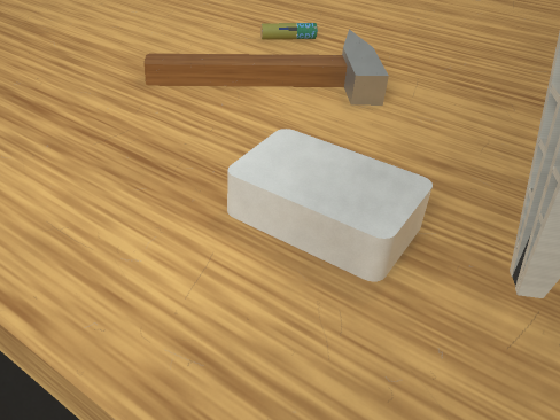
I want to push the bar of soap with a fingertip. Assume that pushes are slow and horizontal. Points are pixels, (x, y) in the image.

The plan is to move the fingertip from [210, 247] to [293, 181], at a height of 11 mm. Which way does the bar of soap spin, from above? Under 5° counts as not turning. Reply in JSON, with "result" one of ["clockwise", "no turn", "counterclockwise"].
{"result": "clockwise"}
